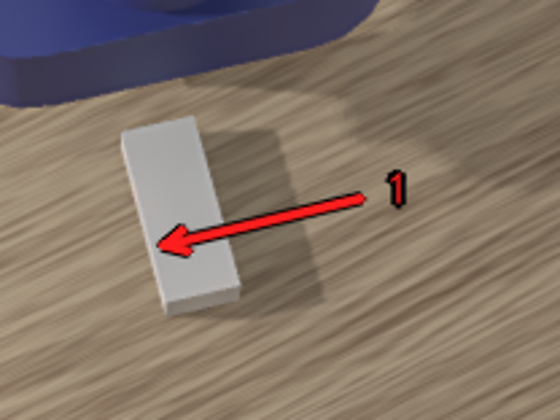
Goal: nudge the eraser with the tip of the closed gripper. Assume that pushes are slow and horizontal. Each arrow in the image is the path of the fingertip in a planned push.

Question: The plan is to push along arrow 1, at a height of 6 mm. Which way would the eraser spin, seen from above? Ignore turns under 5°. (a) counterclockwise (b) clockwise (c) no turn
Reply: b
